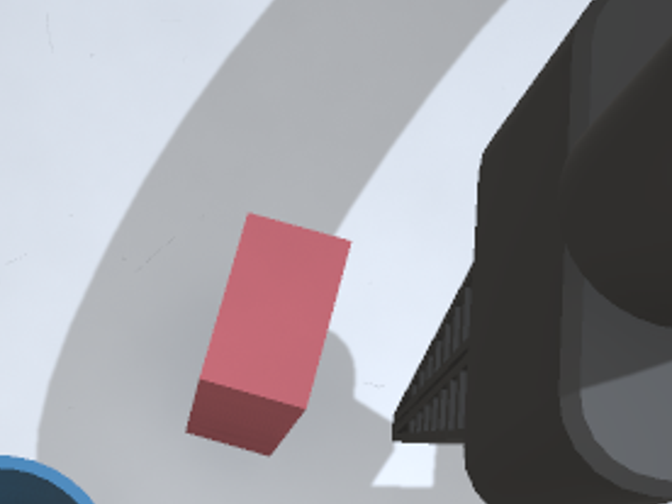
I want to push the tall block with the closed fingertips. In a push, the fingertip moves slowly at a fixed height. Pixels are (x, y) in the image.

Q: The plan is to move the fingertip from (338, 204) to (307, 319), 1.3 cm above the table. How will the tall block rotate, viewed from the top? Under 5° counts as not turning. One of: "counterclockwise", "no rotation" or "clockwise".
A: clockwise
